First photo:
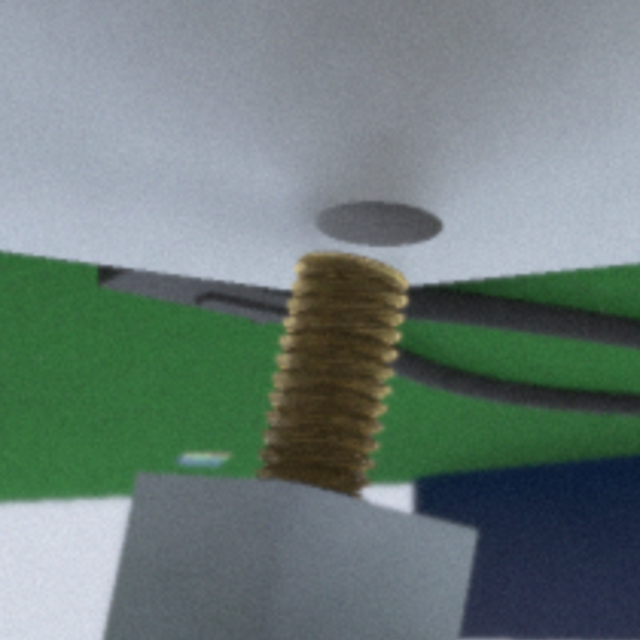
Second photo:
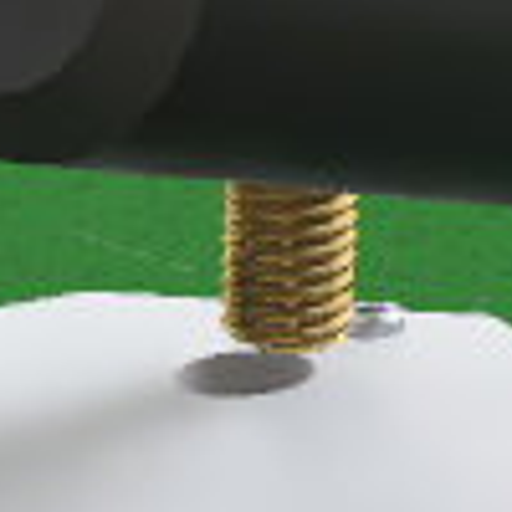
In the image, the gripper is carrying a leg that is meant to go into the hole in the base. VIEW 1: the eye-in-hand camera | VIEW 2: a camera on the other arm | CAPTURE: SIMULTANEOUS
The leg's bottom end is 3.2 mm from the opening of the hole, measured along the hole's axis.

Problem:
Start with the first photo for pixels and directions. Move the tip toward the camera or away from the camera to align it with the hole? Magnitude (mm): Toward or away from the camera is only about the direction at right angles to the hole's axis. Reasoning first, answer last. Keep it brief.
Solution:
The first photo: tip at x=353, y=270, hole at x=379, y=225
The second photo: tip at x=285, y=327, hole at x=244, y=372
Let g be the gap along the axis, d the offset away from the first photo's camera, and s the offset to the right in the first photo
s ≈ -2.0 mm
In the first photo it looks 3.9 mm out along the axis: 0.94 g + 0.35 d = 3.9
In the second photo it looks 3.4 mm across the axis (right is positive): 0.77 d - 0.64 s = 3.4
Solving: g = 3.1 mm, d = 2.8 mm
Answer: toward, 2.8 mm

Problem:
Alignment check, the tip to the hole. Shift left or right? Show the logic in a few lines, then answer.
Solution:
Tip at x=353, y=270, hole at x=379, y=225
Gap along the axis ≈ 3.2 mm
Pushed straight in, it lands at x=354, y=235
Its miss has a component of 24.2 px left
Scale that way ≈ 11.84 px/mm
Offset = 24.2 / 11.84 = 2.0 mm
Answer: right

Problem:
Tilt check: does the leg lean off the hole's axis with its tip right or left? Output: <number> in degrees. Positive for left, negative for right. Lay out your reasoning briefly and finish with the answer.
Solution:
Tip at x=353, y=270
30 mm back along its center line: x=285, y=622
If it were straight, that would be at x=346, y=627
The difference has a component of 60.8 px left
At about 12.52 px/mm, that's 60.8 / 12.52 = 4.9 mm
Its tail end leans asin(4.9 / 30) = 9° that way, so its tip points right
Answer: -9
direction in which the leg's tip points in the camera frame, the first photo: [0.16, -0.97, 0.18]
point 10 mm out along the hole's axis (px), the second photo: x=233, y=243
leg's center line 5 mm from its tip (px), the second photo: x=288, y=265
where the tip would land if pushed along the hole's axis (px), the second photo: x=289, y=368

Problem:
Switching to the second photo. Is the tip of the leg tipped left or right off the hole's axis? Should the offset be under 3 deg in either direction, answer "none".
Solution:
left

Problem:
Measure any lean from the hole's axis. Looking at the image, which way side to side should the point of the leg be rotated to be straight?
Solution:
Right

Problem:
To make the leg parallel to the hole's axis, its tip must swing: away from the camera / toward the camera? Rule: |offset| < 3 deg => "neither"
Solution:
toward
